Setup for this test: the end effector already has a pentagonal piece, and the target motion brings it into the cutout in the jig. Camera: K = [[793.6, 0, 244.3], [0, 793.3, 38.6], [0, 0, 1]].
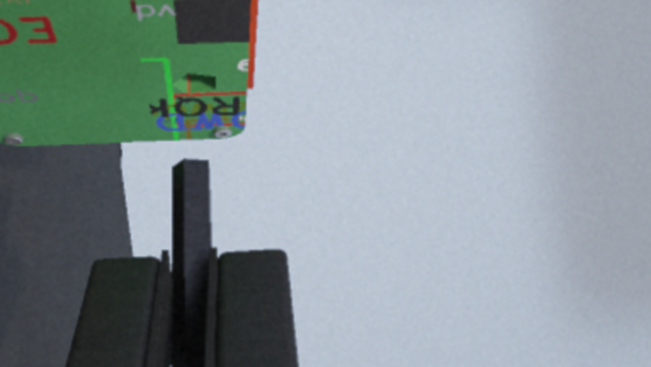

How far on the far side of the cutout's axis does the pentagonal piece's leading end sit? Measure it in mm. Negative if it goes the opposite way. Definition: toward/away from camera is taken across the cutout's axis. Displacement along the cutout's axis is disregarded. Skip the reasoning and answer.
0.4
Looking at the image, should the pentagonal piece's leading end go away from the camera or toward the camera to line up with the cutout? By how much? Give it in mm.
Toward, 0.4 mm
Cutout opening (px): (196, 84)
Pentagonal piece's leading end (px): (192, 165)
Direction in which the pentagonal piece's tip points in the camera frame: [-0.05, -0.85, 0.52]
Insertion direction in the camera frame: [-0.05, -0.85, 0.52]
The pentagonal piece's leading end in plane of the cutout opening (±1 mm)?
No
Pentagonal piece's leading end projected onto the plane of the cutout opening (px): (191, 85)
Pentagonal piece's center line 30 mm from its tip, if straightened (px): (194, 320)
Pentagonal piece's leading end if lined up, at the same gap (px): (197, 164)
